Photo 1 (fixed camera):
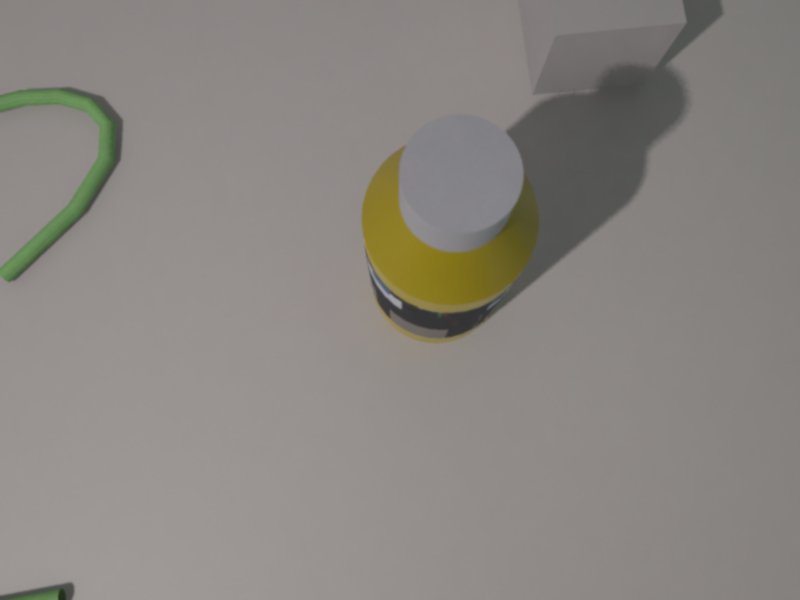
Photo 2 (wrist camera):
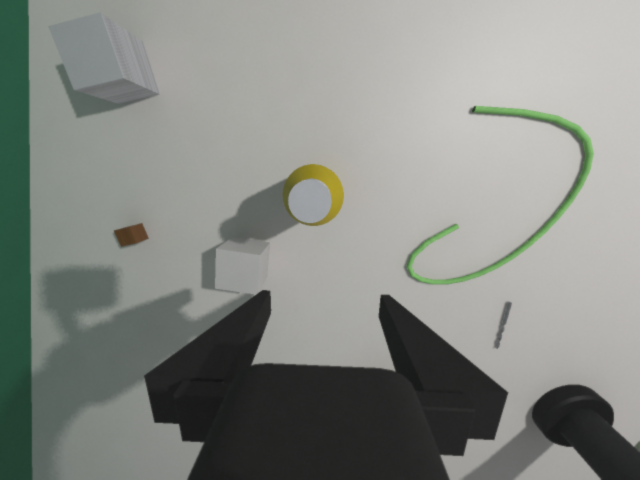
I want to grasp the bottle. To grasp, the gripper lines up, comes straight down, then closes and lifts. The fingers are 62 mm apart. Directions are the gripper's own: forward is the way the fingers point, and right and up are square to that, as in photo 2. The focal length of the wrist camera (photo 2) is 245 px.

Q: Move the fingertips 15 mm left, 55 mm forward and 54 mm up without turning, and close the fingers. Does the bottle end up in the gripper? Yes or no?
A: Yes

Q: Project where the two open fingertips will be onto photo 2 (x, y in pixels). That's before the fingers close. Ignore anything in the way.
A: (264, 196) and (349, 198)

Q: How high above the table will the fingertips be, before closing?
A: 97 mm

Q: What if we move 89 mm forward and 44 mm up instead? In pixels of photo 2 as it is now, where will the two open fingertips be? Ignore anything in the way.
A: (292, 204) and (363, 205)

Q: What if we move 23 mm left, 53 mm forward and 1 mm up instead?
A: (256, 264) and (336, 267)

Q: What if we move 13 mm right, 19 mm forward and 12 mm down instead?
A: (297, 302) and (392, 306)

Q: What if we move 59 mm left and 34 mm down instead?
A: (177, 346) and (277, 350)

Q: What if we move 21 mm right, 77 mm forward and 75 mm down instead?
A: (313, 330) and (378, 332)

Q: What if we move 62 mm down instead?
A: (274, 386) and (370, 391)

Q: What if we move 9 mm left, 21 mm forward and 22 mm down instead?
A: (266, 312) and (357, 316)

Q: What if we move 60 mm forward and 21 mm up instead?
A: (287, 238) and (366, 240)
